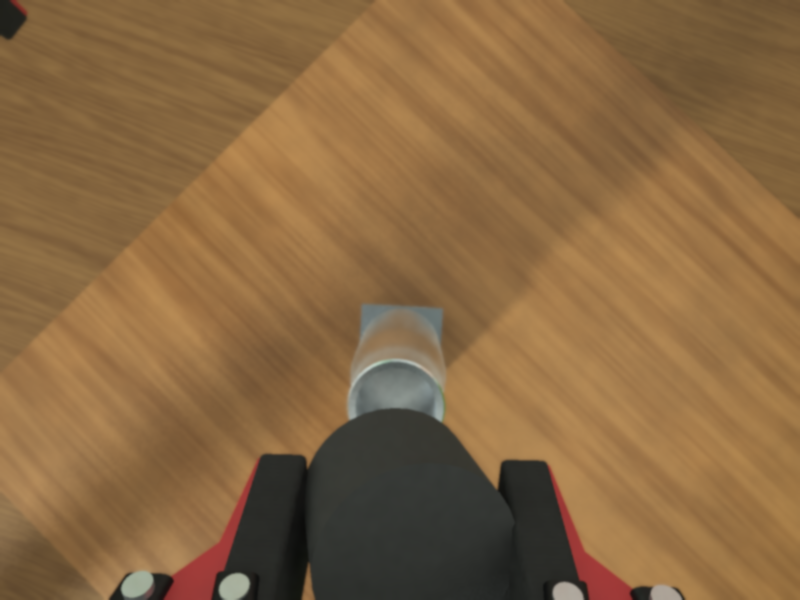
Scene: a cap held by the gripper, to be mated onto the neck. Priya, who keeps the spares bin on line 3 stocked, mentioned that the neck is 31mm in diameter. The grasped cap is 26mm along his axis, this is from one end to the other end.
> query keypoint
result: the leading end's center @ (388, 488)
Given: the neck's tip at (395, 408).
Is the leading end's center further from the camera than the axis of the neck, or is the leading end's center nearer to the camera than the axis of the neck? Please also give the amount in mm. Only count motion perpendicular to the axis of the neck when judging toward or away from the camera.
0 mm
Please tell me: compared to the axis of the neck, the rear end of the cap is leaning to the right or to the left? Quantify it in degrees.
13.3° right
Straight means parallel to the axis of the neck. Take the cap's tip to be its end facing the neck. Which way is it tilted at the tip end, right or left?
left
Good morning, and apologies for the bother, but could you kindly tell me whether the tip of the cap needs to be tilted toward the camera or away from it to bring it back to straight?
Away
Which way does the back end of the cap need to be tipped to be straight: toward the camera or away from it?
The back end needs to be tipped toward the camera.
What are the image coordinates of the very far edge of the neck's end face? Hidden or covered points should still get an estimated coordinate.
(392, 453)
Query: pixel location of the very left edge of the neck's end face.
(348, 404)
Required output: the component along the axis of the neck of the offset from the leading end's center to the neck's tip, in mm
56
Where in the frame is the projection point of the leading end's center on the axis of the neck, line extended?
(390, 488)
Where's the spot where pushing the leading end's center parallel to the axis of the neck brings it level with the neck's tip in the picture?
(394, 408)
